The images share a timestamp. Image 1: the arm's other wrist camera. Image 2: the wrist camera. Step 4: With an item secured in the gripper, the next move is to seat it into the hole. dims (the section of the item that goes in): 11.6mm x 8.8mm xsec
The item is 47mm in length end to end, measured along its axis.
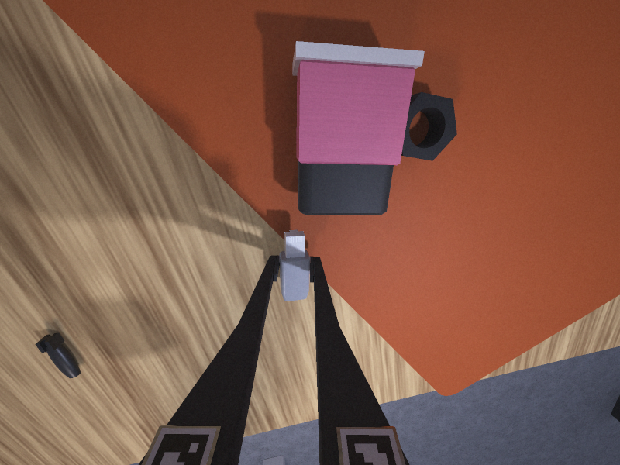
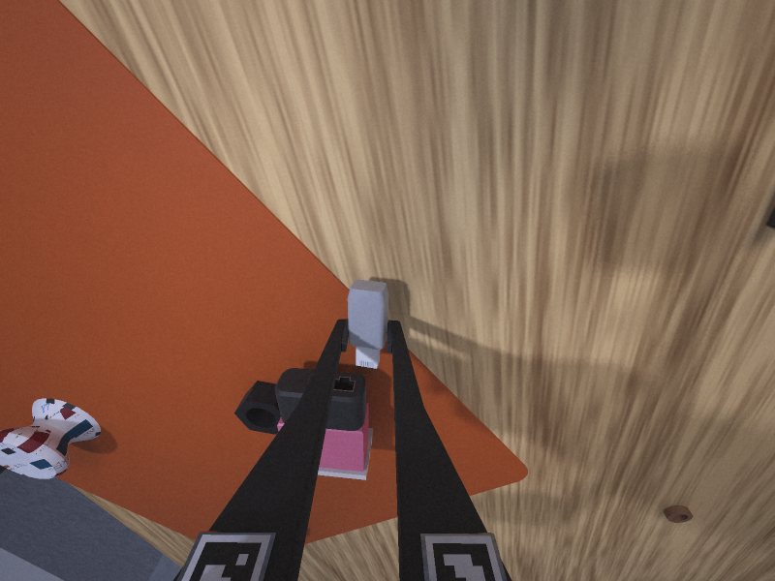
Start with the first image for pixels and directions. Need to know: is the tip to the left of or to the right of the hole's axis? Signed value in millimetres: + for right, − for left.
-14.2
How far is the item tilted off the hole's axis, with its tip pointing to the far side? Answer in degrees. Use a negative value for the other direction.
-5
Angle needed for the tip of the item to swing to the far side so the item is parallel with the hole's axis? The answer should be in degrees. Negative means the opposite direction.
5
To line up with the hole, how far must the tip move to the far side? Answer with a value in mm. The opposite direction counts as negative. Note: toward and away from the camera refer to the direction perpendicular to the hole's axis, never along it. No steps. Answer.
-1.9
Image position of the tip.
x=294, y=233
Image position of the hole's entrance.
x=319, y=211
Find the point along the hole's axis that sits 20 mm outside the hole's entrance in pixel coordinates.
x=318, y=242
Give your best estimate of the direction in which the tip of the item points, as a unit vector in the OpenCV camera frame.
[0.04, -0.89, -0.46]
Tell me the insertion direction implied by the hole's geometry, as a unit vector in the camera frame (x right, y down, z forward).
[0.03, -0.92, -0.38]
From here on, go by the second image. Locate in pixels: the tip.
x=368, y=363
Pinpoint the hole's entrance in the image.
x=343, y=385
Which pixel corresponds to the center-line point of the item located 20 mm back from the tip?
x=368, y=333
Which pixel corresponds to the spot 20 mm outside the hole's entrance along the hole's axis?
x=341, y=359
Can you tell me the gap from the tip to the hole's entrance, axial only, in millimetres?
15.1 mm
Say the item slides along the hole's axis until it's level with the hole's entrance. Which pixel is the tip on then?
x=368, y=382
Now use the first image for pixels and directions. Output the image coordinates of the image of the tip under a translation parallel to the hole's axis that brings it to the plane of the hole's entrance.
x=295, y=209
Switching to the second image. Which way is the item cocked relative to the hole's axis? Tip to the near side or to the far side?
Near side
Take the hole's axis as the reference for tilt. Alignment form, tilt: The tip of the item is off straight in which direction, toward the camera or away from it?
The tip is off straight by 5° toward the camera.
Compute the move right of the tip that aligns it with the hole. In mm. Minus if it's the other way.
-14.3
